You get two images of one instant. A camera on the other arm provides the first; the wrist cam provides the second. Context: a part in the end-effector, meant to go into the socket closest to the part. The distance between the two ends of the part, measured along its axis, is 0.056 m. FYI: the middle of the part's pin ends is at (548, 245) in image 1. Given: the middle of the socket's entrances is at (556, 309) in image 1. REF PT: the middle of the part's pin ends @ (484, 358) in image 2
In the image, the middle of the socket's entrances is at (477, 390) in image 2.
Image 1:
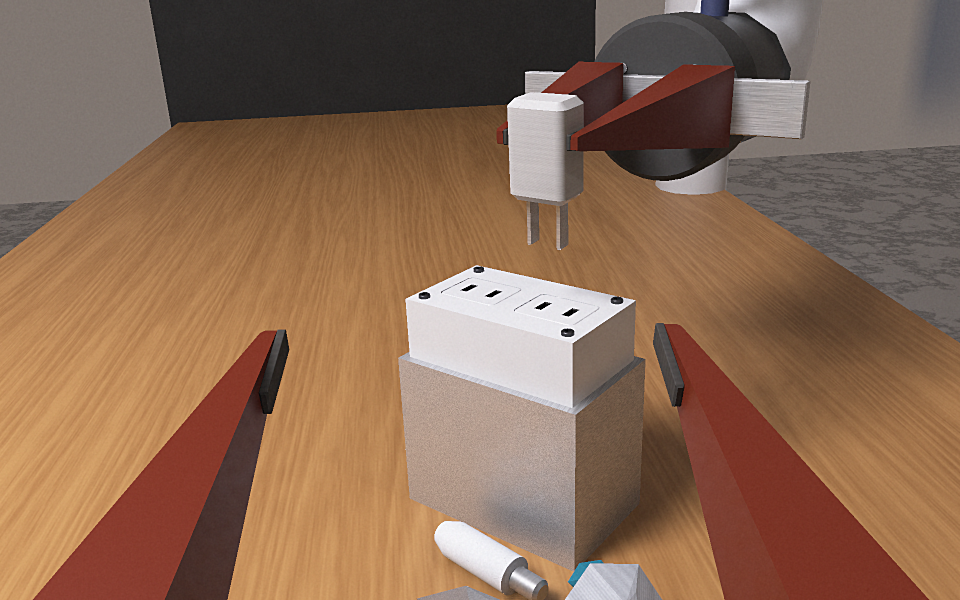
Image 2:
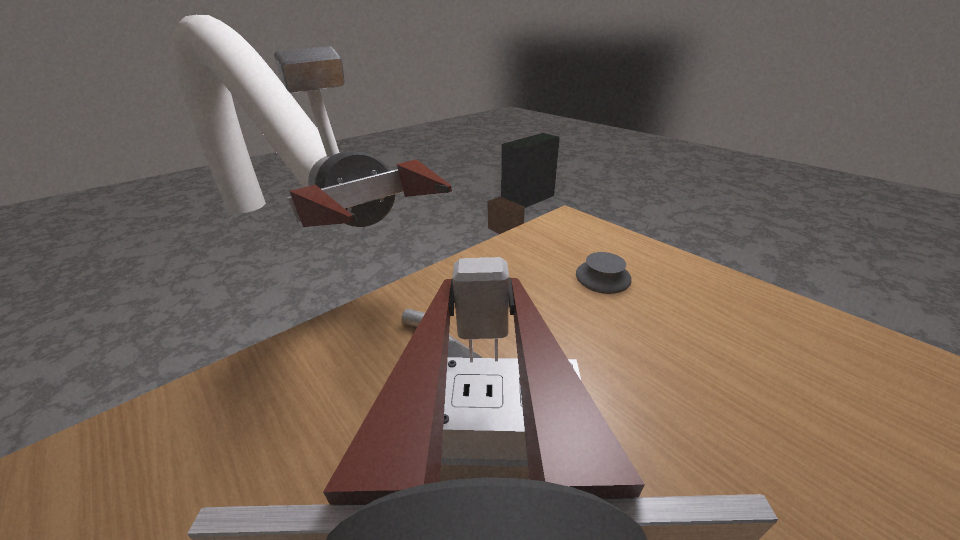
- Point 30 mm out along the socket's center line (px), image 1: (556, 235)
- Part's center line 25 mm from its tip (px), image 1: (546, 181)
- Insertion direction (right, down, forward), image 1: [0.04, 0.92, 0.38]
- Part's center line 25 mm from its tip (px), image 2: (482, 320)
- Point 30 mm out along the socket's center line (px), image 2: (476, 352)
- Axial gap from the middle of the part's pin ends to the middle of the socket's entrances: 25.6 mm
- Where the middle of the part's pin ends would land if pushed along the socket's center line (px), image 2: (484, 390)
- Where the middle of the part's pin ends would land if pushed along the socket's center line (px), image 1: (548, 307)

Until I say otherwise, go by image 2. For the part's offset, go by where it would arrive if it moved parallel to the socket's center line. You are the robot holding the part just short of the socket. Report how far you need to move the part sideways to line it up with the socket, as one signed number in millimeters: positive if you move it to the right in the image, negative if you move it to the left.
-3.8 mm

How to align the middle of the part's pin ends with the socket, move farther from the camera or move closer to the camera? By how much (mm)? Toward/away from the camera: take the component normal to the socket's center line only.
0.2 mm farther

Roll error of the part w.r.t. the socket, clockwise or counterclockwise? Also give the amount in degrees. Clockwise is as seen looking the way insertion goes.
3° counterclockwise

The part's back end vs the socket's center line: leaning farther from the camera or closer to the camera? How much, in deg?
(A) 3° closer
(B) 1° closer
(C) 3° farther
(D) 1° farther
C

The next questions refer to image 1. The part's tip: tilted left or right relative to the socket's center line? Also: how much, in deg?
1° right

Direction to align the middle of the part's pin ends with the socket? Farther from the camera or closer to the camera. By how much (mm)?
2.0 mm closer

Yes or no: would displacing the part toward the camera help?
Yes
